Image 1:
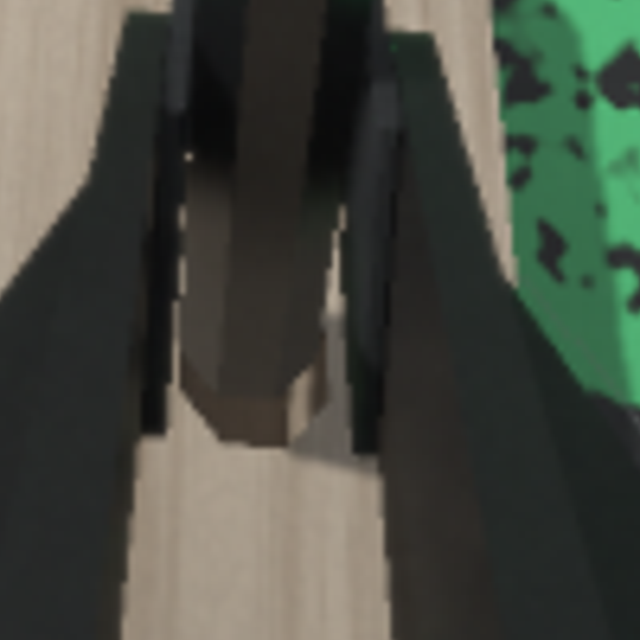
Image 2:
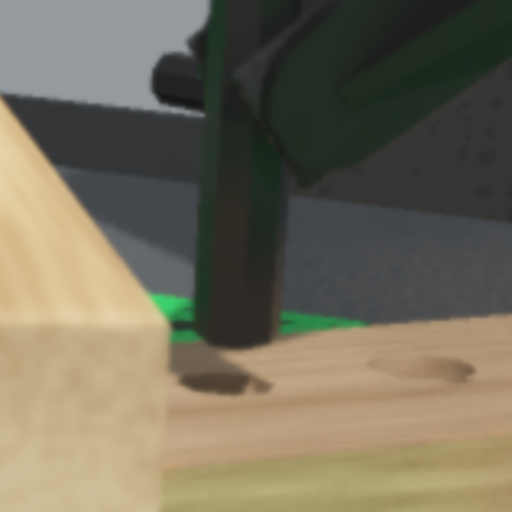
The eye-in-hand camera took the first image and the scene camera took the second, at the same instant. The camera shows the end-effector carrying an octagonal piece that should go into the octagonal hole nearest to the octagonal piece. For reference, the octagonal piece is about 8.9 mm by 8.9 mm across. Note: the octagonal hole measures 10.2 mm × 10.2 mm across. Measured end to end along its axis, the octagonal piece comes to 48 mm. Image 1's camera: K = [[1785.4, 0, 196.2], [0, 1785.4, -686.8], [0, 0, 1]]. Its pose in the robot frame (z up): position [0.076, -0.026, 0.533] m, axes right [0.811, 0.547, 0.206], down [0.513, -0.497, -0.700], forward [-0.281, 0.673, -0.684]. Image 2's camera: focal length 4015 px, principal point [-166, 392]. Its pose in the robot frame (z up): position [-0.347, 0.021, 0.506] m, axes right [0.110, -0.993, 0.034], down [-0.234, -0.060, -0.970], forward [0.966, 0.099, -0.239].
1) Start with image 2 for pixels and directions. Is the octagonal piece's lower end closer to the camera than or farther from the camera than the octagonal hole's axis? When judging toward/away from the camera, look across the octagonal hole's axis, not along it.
Closer

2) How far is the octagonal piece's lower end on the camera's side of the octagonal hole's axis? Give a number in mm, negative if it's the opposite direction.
+1.6

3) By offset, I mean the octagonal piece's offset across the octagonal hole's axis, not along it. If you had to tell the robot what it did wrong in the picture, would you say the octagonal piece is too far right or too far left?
I'd say it's too far right.

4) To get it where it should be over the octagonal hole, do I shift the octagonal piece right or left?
left

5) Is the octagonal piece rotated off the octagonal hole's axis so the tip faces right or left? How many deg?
0°

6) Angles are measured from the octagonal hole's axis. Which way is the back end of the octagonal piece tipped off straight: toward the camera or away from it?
The back end is tipped toward the camera.

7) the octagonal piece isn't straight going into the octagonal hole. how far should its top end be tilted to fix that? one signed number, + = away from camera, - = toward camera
+12°
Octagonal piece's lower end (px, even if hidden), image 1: [248, 326]
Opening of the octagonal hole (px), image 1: [253, 359]
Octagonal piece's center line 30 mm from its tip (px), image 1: [273, 81]
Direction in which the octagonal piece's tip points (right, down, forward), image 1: [-0.03, 0.79, 0.61]
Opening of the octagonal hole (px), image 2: [225, 384]
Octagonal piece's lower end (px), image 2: [235, 334]
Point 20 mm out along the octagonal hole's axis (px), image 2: [235, 204]
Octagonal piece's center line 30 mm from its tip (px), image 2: [251, 77]
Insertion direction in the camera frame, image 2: [-0.03, 0.97, 0.24]
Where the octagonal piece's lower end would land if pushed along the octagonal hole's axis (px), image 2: [232, 387]
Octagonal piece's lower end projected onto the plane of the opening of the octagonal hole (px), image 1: [228, 354]

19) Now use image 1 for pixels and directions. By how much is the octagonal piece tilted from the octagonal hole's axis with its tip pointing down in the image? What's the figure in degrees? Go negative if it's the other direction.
+7
